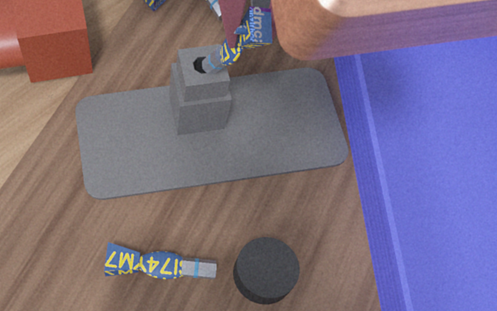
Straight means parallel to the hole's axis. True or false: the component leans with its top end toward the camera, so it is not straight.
True

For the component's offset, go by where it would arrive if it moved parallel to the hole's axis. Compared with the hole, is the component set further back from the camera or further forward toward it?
Further forward

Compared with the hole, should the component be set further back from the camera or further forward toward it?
Further back

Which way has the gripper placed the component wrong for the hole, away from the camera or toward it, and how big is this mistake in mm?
Toward the camera, 1.1 mm.

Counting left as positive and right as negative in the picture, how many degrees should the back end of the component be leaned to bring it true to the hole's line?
19°

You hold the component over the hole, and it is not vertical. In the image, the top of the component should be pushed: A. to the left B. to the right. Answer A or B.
A

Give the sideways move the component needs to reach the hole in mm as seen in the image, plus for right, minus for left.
-2.8 mm

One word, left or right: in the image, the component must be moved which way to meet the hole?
left

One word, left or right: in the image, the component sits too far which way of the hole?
right
